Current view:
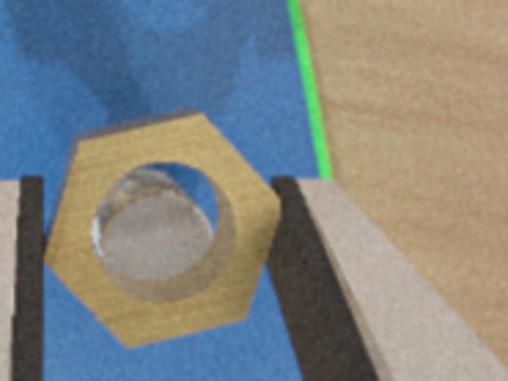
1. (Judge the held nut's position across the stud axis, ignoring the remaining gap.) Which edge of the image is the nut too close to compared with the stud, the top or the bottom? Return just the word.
top

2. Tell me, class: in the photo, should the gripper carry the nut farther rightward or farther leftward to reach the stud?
It should carry it farther rightward.
